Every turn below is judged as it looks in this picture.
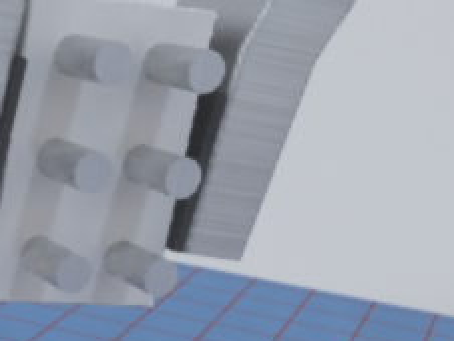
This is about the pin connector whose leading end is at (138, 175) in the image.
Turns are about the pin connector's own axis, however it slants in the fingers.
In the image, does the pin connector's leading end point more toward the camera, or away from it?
Toward

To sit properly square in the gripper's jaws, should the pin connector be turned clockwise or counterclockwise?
Clockwise

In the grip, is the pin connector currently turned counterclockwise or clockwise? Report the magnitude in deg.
4 deg counterclockwise
